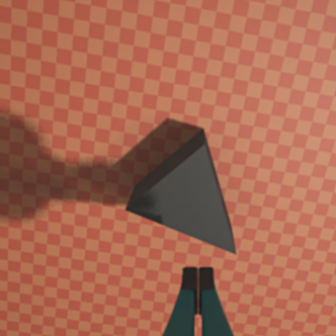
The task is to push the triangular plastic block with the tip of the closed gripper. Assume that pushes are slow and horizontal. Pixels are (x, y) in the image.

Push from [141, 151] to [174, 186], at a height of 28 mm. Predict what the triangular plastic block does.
It slides along with almost no turn.
